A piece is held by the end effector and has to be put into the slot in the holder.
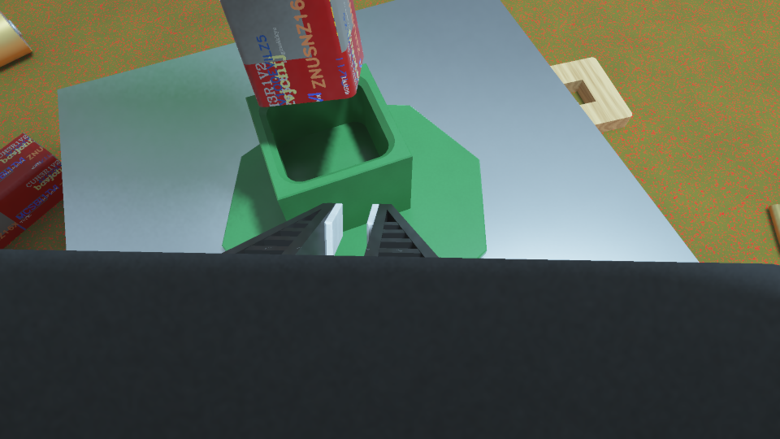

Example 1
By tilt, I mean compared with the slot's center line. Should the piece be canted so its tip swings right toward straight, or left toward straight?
Left

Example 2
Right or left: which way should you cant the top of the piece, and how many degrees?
Right, 3 degrees

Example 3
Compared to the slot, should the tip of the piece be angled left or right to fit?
Left.

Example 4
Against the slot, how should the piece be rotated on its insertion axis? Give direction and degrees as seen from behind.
Anticlockwise 22°

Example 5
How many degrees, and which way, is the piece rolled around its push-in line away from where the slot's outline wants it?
22° clockwise.

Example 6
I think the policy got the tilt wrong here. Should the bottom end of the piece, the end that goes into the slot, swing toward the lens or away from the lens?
away

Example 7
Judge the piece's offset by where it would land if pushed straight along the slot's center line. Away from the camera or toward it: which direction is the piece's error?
Away from the camera.

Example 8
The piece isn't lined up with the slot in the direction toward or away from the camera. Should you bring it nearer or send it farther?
Nearer

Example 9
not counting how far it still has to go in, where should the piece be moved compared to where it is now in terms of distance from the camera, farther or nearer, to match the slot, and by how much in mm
nearer, 6.7 mm
